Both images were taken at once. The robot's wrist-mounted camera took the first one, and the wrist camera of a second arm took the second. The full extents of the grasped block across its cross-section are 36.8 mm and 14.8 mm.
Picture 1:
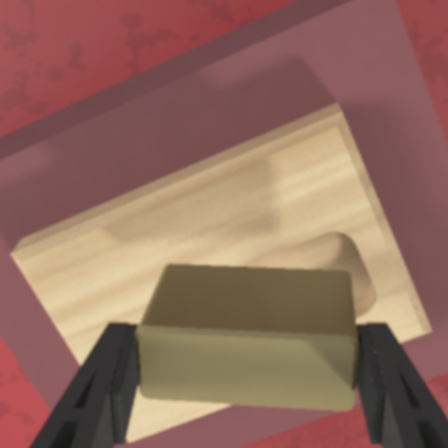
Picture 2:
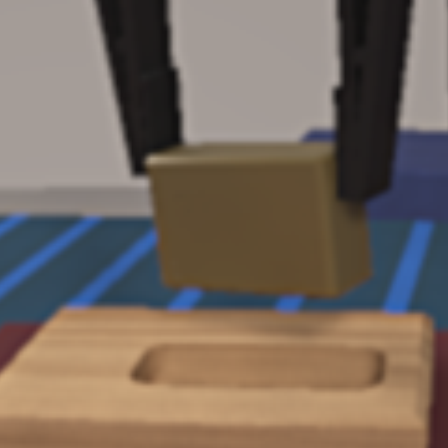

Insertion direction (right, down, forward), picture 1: [0.01, -0.36, 0.93]
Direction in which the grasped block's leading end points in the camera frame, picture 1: [0.09, -0.37, 0.92]
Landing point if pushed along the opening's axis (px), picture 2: (268, 348)
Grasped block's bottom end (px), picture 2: (266, 283)
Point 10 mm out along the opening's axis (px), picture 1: (272, 327)
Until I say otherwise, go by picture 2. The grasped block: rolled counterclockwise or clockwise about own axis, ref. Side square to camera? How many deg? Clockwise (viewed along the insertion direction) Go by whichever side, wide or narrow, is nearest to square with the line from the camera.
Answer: Clockwise, 34 degrees
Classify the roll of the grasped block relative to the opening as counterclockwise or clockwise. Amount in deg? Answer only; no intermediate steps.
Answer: Clockwise, 24 degrees
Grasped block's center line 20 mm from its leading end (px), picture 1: (247, 357)
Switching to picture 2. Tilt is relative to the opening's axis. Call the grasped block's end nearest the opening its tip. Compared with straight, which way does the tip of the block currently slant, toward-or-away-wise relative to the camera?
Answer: Toward the camera
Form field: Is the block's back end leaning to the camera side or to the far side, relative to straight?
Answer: The back end leans 2° to the far side.
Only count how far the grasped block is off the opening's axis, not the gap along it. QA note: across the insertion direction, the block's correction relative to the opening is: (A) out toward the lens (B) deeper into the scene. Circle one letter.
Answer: A
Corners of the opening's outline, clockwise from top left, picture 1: (159, 299), (347, 224), (383, 308), (202, 376)
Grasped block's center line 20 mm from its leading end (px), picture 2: (253, 172)
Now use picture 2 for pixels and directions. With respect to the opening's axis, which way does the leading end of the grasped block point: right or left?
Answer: Right
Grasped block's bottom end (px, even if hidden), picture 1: (256, 298)
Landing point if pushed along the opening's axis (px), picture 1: (256, 270)
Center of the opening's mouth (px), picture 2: (259, 365)
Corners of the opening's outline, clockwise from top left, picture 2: (151, 342), (388, 347), (381, 391), (123, 384)
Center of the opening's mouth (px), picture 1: (271, 303)
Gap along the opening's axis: 12.3 mm
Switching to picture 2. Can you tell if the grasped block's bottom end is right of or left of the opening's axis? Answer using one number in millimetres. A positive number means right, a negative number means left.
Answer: +1.6
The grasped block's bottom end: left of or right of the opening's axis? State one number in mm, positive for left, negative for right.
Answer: -1.6
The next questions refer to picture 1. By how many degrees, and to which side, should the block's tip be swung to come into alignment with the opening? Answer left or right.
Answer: 4 degrees, left
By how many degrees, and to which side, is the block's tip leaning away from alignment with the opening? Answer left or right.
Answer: 4 degrees, right
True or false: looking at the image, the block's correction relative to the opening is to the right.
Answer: True
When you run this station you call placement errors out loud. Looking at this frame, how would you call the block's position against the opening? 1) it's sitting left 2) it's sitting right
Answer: 1
